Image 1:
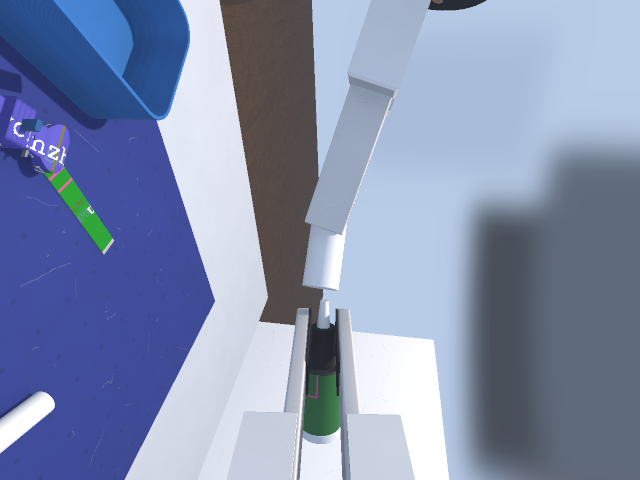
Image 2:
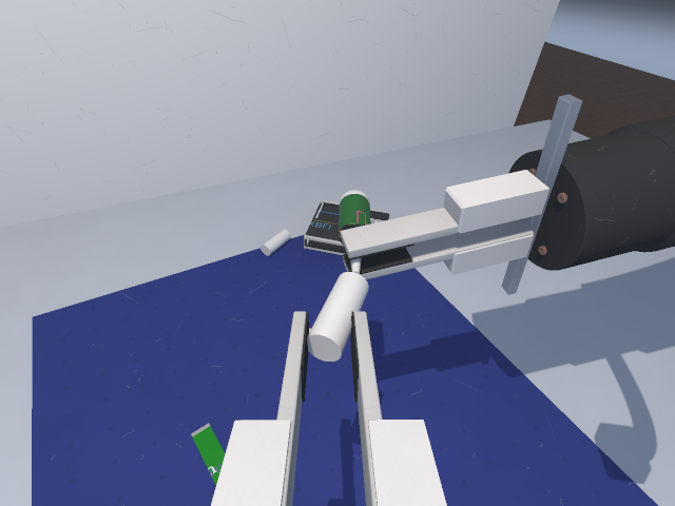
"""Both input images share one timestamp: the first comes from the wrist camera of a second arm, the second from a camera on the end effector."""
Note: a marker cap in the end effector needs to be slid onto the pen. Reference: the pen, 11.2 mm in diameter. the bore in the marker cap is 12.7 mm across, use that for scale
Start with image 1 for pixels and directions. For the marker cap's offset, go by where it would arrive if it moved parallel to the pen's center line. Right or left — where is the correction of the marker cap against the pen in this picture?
Right

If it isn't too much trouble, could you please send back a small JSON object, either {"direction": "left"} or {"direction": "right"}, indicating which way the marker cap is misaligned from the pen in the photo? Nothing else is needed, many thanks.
{"direction": "left"}

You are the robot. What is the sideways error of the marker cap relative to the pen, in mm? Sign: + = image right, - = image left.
-1.9 mm

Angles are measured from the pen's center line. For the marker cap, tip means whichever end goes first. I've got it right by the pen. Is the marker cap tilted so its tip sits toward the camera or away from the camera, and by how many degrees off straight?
Tip toward the camera, 18°

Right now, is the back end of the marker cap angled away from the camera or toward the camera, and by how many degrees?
Away from the camera, 18 degrees

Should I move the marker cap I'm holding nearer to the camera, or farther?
I should move it nearer.

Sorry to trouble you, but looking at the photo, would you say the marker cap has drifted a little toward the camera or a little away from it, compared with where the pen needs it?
away

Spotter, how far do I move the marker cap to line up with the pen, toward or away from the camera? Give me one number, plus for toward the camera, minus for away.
+1.4 mm

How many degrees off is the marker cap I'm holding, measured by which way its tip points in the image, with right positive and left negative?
-6°

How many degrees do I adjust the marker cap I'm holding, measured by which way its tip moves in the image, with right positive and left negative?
6°

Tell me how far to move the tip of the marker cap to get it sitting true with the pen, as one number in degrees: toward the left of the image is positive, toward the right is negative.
-6°
